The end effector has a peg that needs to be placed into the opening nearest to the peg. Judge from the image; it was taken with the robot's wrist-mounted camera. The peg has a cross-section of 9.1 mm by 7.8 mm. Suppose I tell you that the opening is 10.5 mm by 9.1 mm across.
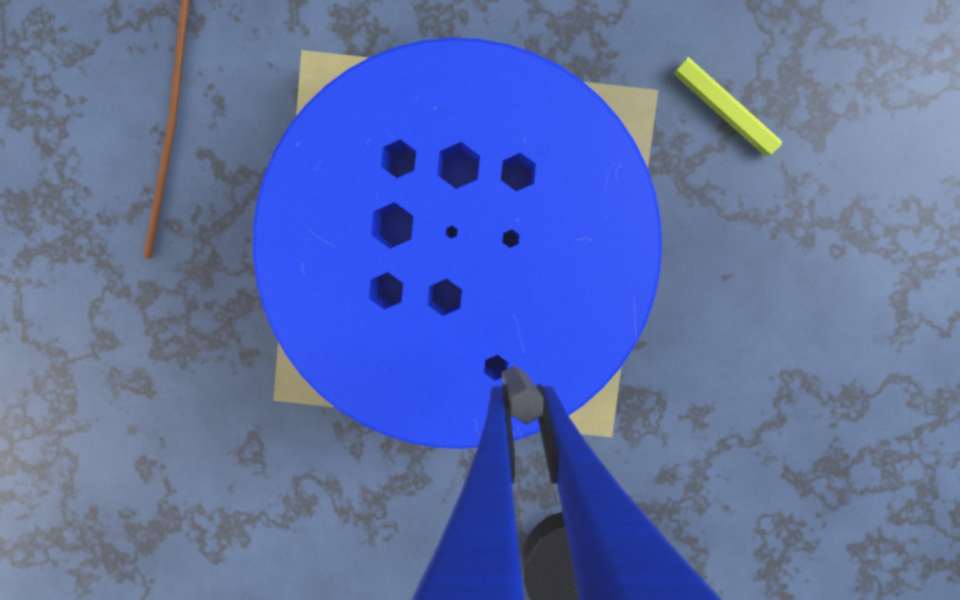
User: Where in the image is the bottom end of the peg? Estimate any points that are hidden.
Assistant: (513, 378)
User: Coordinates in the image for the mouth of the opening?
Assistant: (496, 367)
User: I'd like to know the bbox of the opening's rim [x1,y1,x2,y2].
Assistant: [483, 355, 508, 380]
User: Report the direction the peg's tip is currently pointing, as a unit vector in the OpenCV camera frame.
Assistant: [0.00, 0.01, 1.00]
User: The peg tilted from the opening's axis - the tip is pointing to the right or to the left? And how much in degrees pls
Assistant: 0°
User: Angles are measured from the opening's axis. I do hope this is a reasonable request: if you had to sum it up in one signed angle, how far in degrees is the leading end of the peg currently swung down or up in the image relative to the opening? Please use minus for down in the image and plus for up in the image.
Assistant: -6°
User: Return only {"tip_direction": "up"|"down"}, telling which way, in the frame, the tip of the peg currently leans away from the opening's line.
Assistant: {"tip_direction": "down"}
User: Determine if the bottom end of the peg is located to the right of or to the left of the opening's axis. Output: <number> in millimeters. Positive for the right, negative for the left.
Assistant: 5
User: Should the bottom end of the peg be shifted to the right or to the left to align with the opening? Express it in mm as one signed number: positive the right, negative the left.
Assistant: -5
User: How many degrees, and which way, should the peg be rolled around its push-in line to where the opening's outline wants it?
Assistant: 6° clockwise.
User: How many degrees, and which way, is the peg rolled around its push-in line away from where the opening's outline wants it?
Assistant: 6° counterclockwise.
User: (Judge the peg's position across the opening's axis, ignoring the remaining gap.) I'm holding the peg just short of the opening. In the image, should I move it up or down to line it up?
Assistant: down
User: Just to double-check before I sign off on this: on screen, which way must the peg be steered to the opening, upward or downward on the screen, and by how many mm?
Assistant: Downward, 2 mm
